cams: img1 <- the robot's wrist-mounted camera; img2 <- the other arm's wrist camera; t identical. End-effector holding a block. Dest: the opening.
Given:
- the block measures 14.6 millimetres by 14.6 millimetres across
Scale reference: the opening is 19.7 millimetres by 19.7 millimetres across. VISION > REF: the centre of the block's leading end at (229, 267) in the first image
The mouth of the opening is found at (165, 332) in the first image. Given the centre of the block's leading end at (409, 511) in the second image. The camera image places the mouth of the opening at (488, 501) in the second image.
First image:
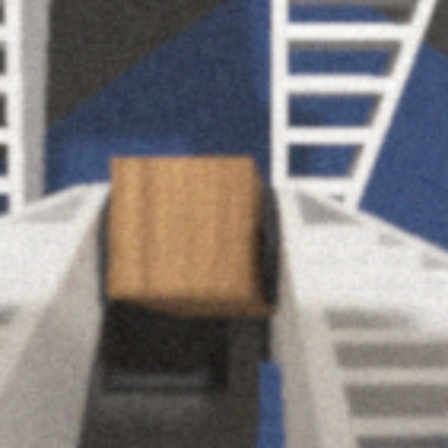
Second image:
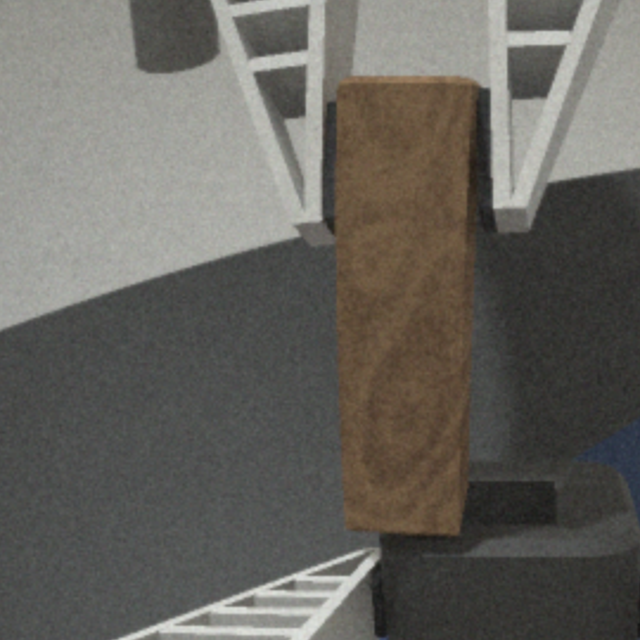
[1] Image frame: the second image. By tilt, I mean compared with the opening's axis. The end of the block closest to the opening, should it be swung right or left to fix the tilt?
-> It should be swung right.
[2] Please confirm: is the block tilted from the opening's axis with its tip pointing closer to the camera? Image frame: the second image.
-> No
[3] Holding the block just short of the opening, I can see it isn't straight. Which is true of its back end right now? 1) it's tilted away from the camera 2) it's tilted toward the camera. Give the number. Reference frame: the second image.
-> 2
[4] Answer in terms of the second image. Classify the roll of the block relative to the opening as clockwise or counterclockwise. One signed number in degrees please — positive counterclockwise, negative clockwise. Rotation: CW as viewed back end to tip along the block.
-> 0
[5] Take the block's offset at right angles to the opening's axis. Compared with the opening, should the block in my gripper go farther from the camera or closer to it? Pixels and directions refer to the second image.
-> It should go farther from the camera.
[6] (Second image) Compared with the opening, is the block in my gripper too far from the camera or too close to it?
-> It's too close to the camera.
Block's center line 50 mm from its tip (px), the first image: (185, 231)
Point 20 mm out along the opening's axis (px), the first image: (151, 348)
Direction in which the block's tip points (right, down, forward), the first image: [0.09, 0.14, 0.99]
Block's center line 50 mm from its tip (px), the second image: (412, 127)
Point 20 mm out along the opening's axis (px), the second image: (485, 365)
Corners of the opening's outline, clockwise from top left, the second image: (429, 481), (555, 481), (556, 525), (411, 525)
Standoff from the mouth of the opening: 2 mm
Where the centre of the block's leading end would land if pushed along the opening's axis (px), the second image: (410, 526)
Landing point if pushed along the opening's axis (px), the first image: (230, 266)
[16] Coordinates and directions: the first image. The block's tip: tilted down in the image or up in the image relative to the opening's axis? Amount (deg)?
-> Down, 7°
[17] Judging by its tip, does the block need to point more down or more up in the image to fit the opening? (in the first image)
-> up
